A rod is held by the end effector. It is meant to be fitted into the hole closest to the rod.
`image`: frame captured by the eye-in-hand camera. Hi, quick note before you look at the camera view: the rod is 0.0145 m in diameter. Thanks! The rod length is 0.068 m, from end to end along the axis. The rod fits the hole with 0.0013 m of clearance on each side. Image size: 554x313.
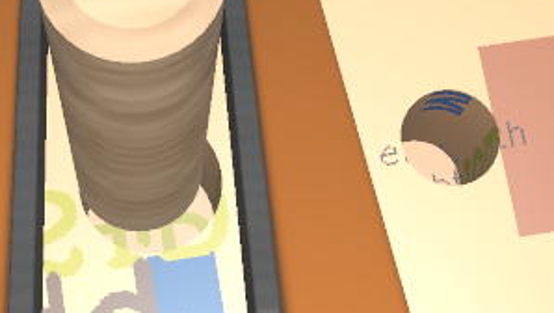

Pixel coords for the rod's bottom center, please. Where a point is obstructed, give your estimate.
(139, 173)
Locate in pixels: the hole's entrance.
(150, 182)
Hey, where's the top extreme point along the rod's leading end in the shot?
(139, 130)
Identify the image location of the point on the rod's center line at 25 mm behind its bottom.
(137, 116)
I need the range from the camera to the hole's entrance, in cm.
18.4 cm
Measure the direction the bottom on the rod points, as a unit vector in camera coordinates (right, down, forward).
[-0.02, 0.27, 0.96]
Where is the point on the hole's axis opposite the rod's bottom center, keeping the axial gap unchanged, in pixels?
(150, 174)
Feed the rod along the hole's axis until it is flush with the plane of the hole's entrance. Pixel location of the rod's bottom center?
(139, 182)
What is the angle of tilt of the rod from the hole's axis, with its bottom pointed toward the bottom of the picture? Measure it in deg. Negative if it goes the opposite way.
0.0
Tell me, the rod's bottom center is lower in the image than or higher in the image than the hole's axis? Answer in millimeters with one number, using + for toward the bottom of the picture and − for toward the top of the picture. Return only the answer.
-0.1
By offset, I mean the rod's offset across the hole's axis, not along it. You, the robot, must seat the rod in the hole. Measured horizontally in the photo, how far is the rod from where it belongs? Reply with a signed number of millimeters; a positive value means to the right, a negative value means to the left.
-1.3 mm
